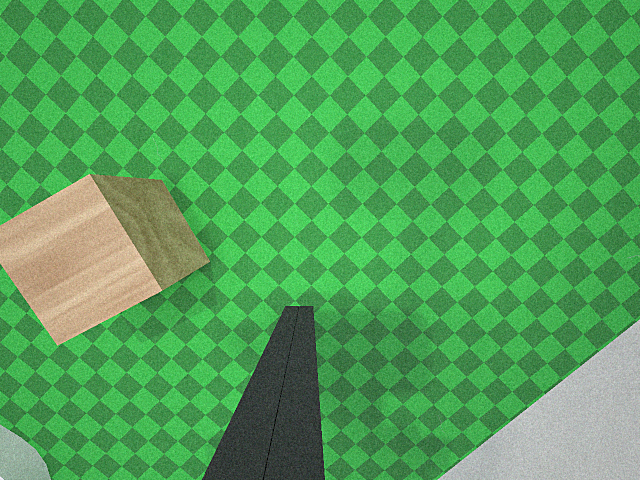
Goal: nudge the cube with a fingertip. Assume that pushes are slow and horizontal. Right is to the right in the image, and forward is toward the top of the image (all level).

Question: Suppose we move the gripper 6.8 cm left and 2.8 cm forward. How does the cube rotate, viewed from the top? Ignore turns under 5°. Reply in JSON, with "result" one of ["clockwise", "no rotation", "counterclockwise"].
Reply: {"result": "counterclockwise"}
